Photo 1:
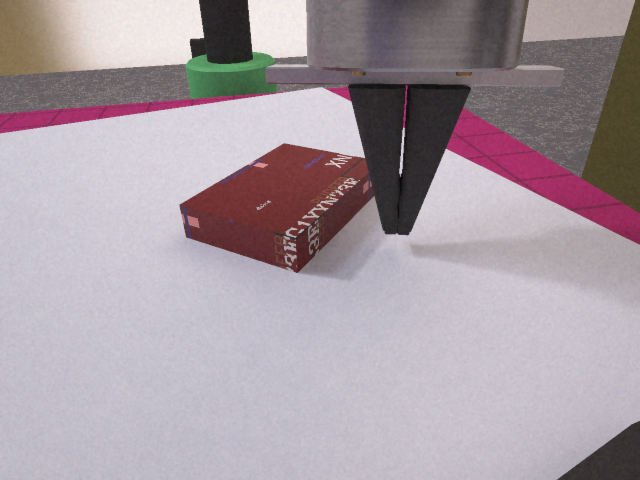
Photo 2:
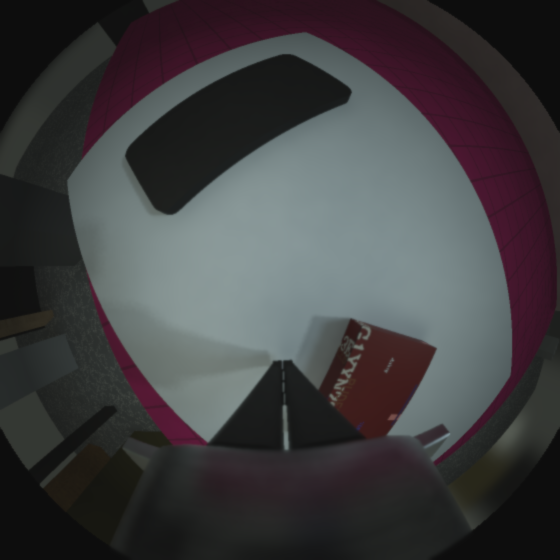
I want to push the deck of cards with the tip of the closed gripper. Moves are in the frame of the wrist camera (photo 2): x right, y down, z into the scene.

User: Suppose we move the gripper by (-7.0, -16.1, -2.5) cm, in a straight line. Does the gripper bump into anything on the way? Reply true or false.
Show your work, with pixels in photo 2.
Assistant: Path of the gripper's tip: (282, 367) to (170, 98)
Height above the table: 0.9 cm to 2.6 cm
Nothing is in the way.
Answer: false

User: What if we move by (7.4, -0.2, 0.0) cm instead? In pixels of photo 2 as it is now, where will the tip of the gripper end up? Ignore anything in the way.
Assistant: (405, 352)
